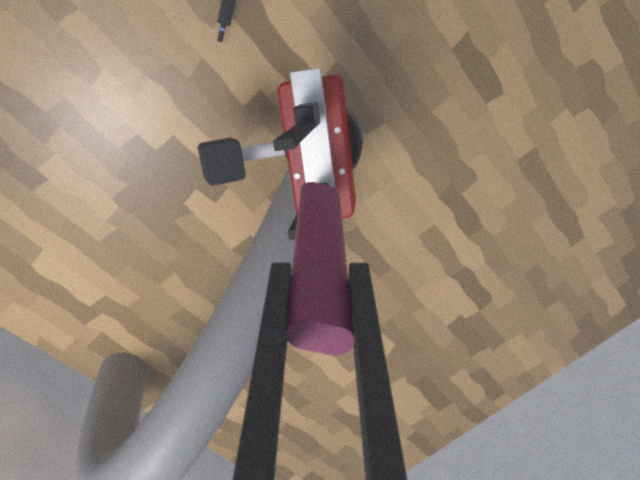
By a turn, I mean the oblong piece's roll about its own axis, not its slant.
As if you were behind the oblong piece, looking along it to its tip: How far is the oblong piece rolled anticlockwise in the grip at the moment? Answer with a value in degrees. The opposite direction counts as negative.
-15
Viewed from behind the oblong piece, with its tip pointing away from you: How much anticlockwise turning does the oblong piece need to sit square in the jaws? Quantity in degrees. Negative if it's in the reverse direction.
15
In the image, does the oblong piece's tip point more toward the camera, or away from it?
away
